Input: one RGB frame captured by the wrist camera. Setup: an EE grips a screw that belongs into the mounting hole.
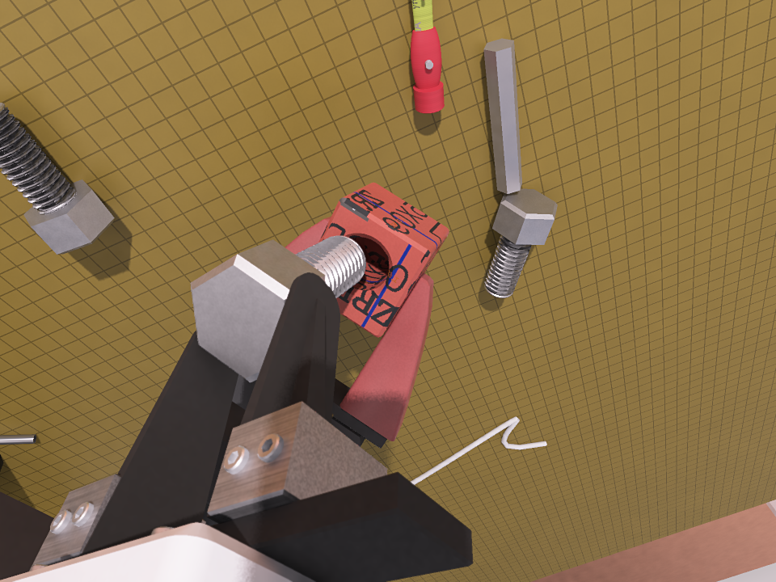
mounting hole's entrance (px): x=360, y=265
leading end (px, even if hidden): x=342, y=260
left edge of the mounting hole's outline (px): x=334, y=263
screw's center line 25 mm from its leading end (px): x=311, y=279
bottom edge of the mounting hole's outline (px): x=361, y=292
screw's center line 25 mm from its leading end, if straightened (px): x=313, y=283
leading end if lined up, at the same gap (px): x=359, y=267
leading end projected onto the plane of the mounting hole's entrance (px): x=343, y=259
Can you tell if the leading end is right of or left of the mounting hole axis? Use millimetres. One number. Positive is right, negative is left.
-6
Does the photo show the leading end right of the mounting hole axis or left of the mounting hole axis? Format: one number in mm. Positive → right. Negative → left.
-6
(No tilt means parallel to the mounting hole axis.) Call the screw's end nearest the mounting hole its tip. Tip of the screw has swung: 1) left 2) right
2
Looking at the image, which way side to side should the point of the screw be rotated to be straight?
Left
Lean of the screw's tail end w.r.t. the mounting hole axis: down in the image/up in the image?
up
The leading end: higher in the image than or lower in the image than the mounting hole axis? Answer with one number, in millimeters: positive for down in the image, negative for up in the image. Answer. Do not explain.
-2
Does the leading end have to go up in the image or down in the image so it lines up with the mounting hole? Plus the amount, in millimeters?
down, 2 mm
